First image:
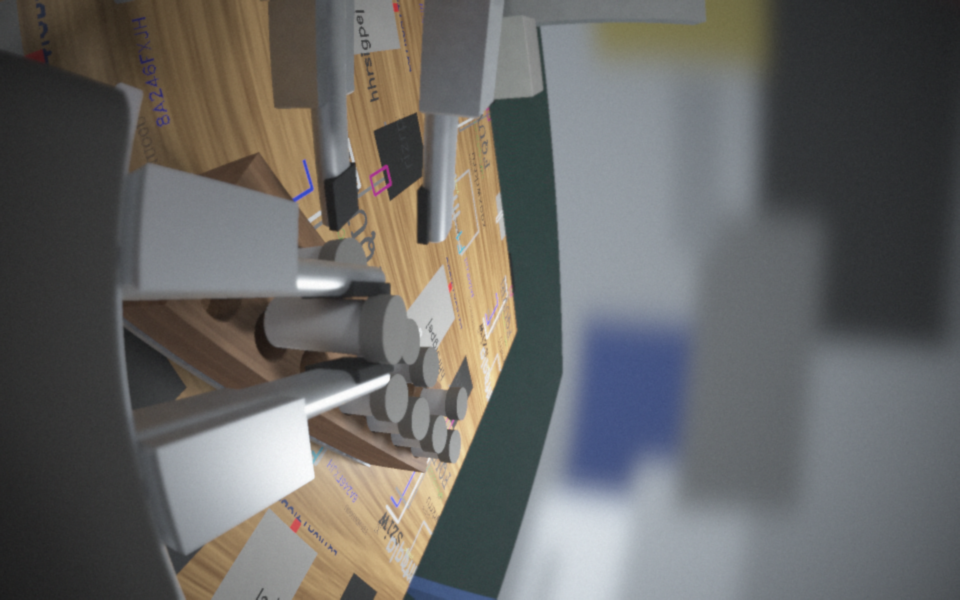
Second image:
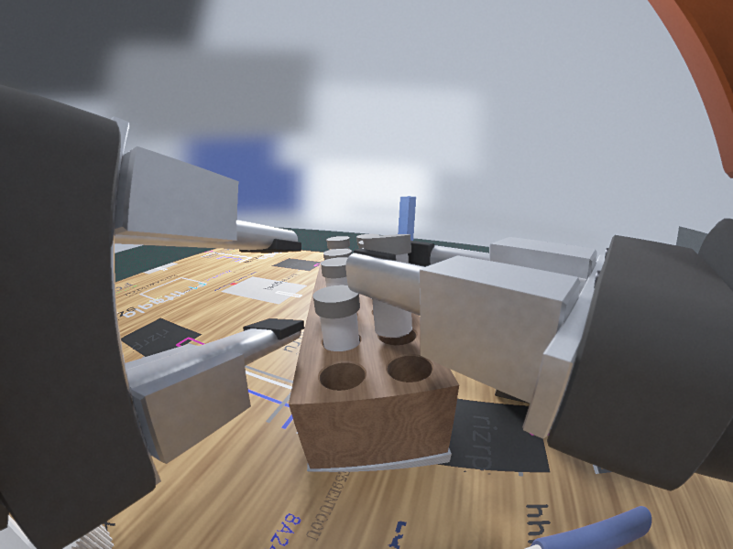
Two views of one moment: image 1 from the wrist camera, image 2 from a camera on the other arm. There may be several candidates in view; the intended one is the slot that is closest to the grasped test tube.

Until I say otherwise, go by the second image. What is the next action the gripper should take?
Swing the grasped test tube's tail end 2.0° right and 7.9° closer to the camera, pivoting on its tip. Move the grasped test tube 2.0 mm right and 5.7 mm farther from the camera. Then slide it straight in.
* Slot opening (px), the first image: (273, 334)
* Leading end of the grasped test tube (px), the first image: (278, 321)
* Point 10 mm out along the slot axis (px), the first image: (292, 334)
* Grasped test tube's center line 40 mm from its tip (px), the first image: (371, 328)
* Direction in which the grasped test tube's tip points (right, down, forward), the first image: [-0.99, -0.05, 0.15]
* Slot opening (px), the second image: (397, 334)
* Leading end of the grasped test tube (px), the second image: (393, 331)
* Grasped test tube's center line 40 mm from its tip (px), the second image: (388, 254)
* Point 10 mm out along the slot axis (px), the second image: (397, 318)
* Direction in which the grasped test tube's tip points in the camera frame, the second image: [0.09, 0.98, 0.17]
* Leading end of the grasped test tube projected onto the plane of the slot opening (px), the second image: (393, 340)
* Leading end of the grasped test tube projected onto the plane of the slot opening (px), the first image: (268, 321)
